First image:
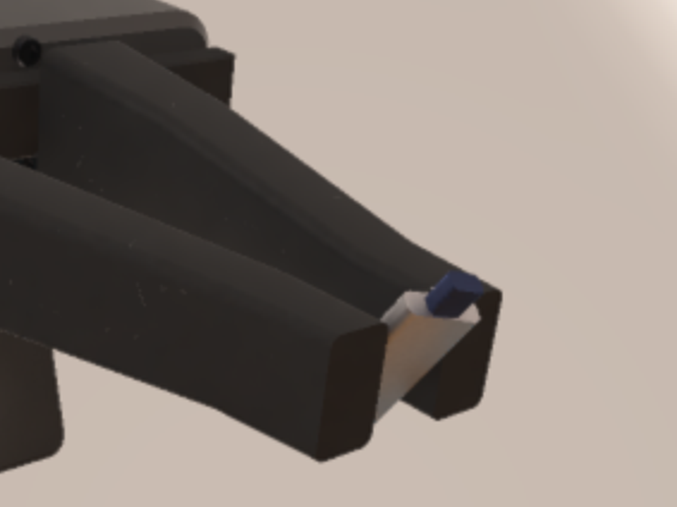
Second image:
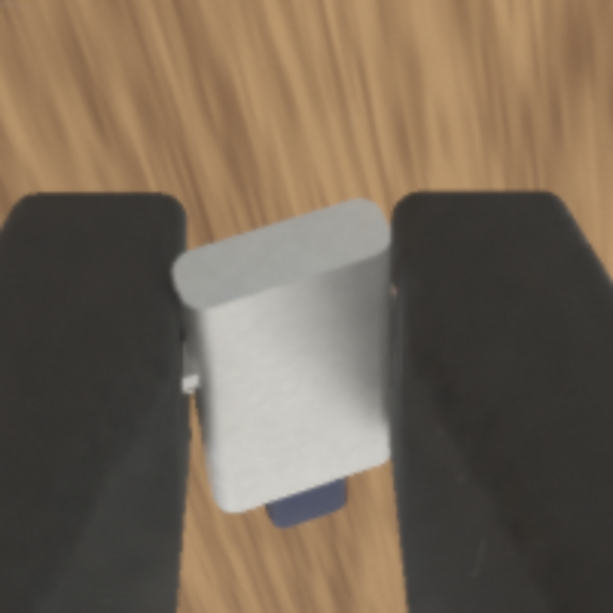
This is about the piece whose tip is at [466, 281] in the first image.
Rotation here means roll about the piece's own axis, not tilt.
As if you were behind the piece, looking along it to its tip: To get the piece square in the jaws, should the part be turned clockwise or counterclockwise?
clockwise
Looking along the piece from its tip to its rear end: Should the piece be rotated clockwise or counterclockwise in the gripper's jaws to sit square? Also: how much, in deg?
19 degrees counterclockwise
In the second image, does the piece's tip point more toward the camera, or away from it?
away
